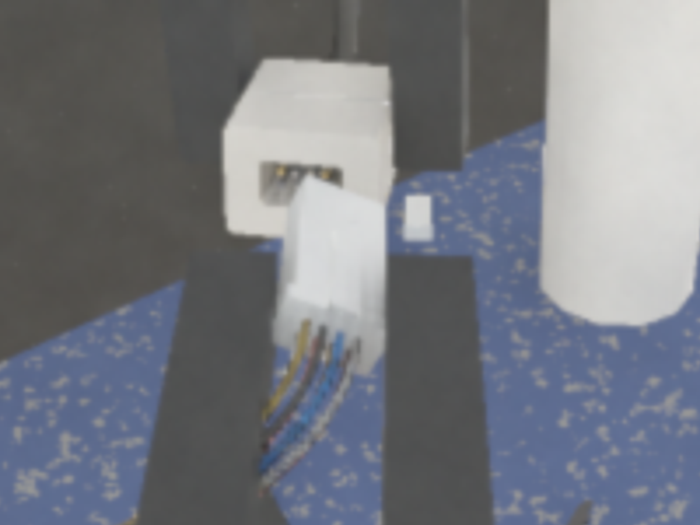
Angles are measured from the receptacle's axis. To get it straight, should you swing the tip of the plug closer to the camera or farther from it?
farther

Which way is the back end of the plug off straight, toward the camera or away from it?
Away from the camera, by 2°.

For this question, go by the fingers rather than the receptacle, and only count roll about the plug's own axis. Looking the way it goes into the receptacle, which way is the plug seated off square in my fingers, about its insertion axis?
Clockwise

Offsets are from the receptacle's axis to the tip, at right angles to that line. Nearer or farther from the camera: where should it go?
farther

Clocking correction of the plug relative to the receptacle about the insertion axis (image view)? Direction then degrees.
CCW 24 deg

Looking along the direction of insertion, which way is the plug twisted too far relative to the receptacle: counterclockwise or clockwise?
clockwise

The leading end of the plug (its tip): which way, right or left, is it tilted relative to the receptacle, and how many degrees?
Left, 8°

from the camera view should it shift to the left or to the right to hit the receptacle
to the left

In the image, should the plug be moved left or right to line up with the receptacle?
Left

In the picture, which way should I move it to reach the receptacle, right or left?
left
